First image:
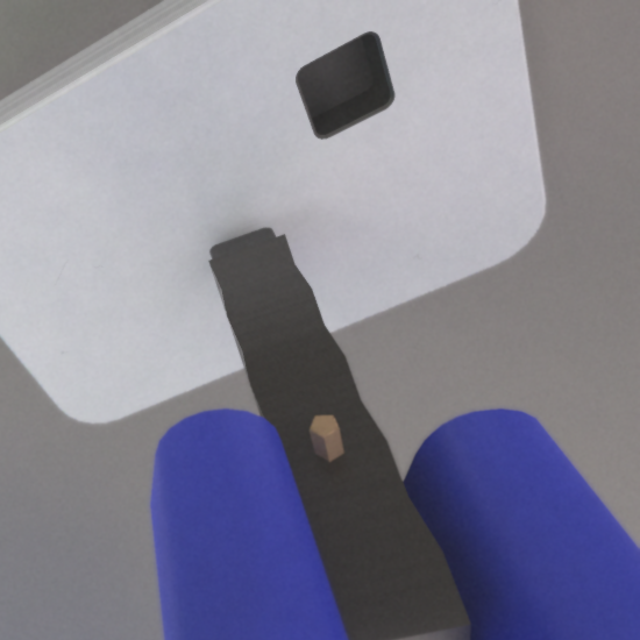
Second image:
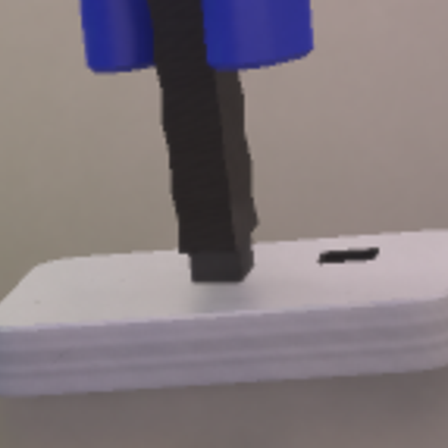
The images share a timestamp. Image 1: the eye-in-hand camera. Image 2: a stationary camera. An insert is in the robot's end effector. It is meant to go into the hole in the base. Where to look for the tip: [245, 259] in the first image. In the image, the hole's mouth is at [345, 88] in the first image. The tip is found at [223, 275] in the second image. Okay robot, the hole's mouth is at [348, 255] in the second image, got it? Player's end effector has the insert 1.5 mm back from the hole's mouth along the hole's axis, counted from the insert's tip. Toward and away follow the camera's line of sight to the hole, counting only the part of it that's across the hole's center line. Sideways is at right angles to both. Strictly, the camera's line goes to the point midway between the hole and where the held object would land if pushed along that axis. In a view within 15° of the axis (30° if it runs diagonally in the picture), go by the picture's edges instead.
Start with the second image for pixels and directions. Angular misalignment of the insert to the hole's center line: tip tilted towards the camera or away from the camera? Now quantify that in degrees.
away, 6.1°
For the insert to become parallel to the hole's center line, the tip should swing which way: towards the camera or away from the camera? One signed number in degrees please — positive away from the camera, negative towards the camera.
-6.1
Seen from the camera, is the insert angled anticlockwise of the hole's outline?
No
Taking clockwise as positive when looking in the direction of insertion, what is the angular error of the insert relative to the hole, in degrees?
7.7°
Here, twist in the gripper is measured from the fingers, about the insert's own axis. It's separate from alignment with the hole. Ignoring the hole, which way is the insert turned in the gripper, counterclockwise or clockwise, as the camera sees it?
It's turned counterclockwise in the gripper.
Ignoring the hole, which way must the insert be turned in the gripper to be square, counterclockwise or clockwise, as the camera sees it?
It must be turned clockwise in the gripper.
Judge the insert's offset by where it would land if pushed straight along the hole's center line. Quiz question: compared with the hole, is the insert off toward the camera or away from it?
Toward it
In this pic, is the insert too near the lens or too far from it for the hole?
Too near
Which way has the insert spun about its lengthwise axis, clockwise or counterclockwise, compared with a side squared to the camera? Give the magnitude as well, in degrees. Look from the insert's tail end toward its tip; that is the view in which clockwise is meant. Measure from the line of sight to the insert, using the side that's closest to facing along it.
Unclear from this view: somewhere between 38.0° clockwise and 11.0° clockwise. I'd look again from closer, or from another side.
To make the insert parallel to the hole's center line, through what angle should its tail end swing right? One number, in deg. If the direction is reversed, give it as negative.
1.1
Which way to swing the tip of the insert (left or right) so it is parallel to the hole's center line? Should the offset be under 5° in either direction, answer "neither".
neither
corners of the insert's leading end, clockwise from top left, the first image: [209, 246], [269, 225], [280, 270], [223, 290]
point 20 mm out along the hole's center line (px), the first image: [413, 154]
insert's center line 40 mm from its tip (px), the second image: [194, 34]
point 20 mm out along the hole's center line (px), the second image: [338, 137]
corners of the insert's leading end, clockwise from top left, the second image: [205, 267], [254, 265], [241, 282], [192, 284]
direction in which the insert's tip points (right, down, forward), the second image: [0.14, 0.91, 0.39]
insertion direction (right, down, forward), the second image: [0.12, 0.95, 0.29]
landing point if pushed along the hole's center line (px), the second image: [224, 284]
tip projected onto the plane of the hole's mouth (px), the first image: [243, 253]
